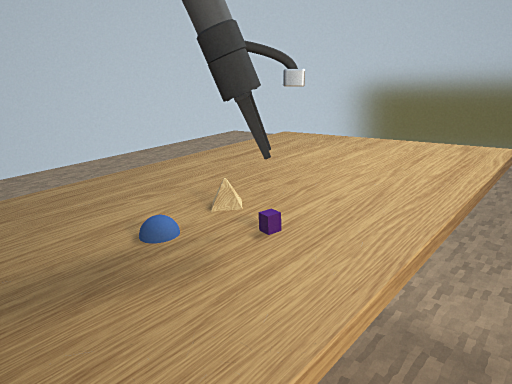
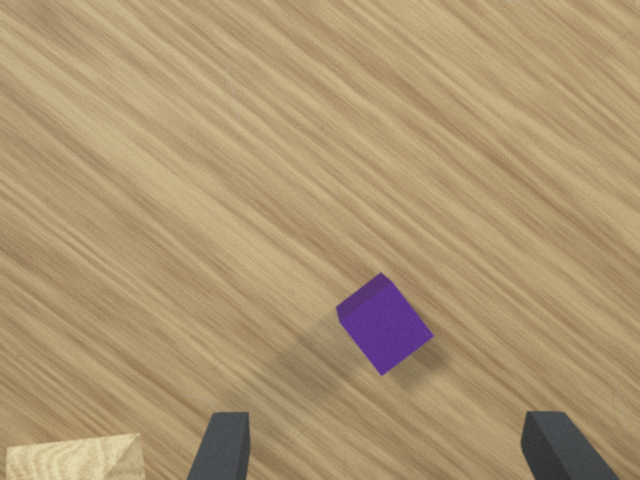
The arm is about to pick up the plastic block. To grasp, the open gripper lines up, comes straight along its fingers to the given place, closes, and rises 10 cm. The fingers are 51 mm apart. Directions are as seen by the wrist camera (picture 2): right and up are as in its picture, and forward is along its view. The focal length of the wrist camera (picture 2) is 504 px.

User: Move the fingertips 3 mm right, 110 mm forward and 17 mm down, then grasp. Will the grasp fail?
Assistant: Yes.

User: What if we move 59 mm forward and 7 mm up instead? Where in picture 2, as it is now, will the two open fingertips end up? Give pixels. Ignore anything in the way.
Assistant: [276, 332] and [444, 331]

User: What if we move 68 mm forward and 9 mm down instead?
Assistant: [279, 378] and [438, 377]

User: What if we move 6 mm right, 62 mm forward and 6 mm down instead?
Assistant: [296, 371] and [461, 370]

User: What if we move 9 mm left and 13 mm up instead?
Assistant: [201, 355] and [475, 355]

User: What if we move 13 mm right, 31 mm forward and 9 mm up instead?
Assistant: [320, 345] and [526, 345]

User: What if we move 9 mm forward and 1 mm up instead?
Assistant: [256, 405] and [505, 405]

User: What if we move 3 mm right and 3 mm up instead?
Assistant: [264, 413] and [537, 412]
